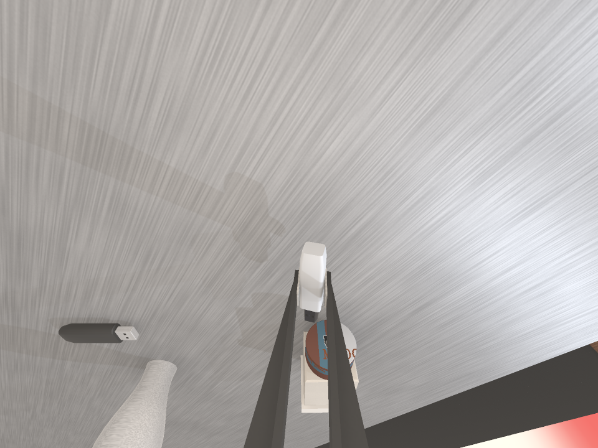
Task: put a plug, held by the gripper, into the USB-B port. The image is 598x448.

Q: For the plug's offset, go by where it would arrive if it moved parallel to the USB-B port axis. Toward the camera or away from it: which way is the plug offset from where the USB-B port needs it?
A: Toward

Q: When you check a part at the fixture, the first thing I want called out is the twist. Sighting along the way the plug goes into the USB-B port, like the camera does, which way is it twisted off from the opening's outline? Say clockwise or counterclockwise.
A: clockwise

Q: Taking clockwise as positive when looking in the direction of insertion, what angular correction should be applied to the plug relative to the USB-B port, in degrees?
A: -16°

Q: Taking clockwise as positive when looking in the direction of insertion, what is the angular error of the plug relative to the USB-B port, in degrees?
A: 16°

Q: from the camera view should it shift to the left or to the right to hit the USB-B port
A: to the right
